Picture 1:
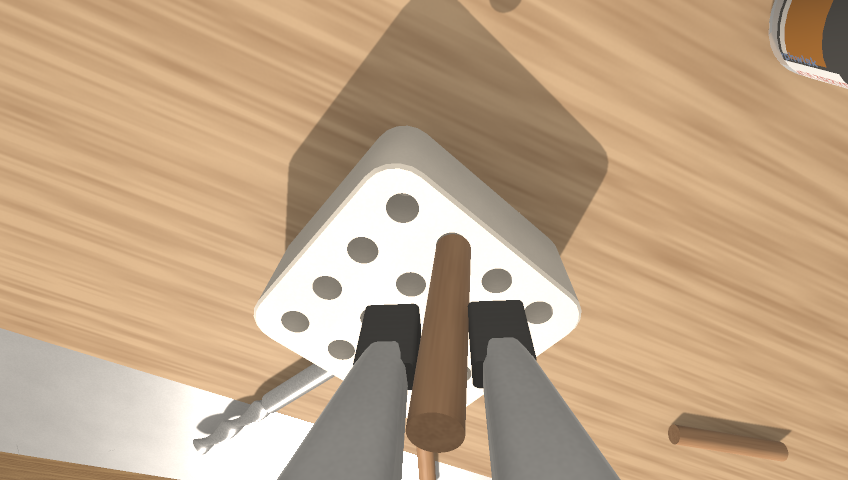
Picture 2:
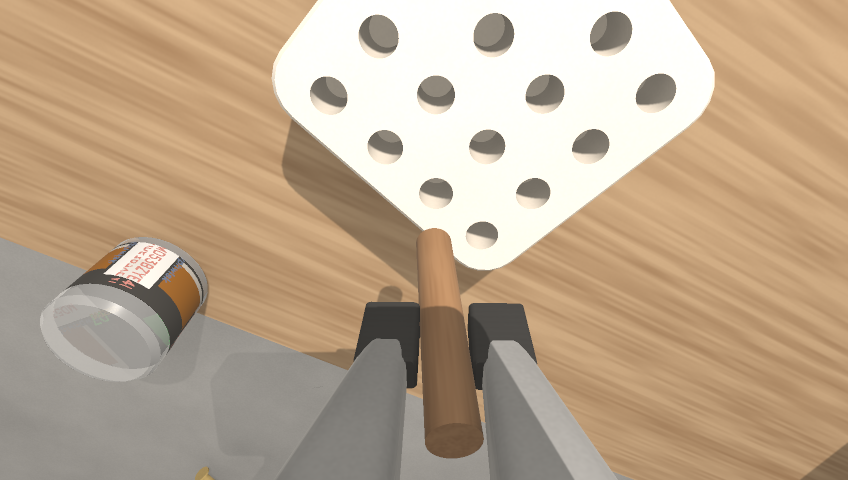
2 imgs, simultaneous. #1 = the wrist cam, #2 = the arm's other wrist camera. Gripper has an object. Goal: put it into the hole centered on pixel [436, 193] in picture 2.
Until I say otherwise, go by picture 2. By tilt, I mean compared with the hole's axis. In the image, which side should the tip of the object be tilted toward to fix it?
Right
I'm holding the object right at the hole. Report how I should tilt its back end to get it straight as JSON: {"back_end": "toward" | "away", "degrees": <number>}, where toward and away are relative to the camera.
{"back_end": "toward", "degrees": 2}
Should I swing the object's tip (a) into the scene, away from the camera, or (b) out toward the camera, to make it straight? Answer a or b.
a
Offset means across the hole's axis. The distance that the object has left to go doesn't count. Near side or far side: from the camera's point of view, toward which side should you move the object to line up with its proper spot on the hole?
Near side
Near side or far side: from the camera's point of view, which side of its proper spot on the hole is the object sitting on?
Far side
